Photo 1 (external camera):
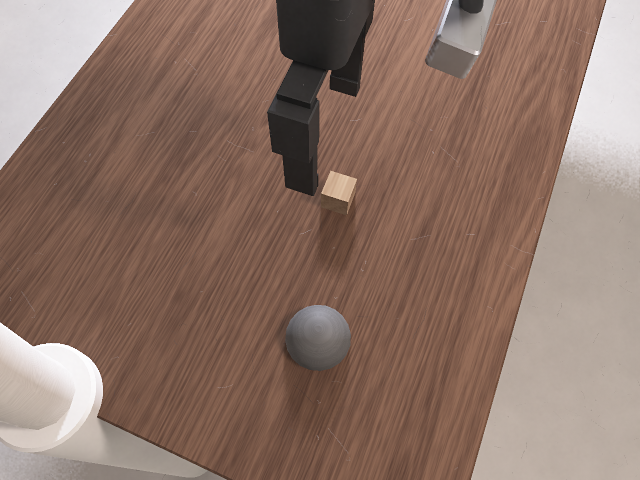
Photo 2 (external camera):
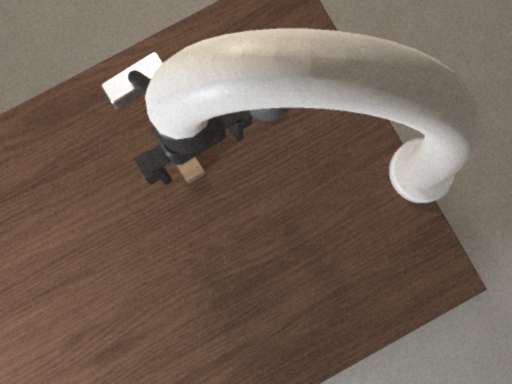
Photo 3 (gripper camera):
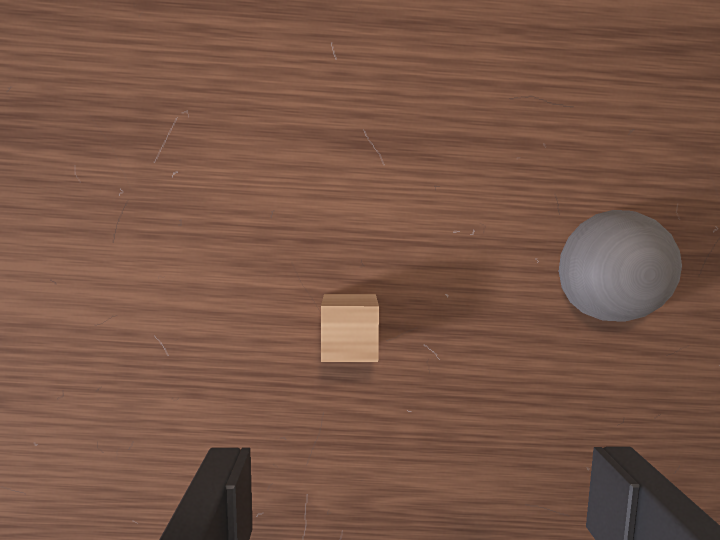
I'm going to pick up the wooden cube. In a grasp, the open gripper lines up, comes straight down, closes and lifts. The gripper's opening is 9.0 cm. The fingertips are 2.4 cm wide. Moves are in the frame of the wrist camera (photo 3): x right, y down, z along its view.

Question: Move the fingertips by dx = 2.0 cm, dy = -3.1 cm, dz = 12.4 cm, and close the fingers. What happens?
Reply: A finger hits the wooden cube on the way in.
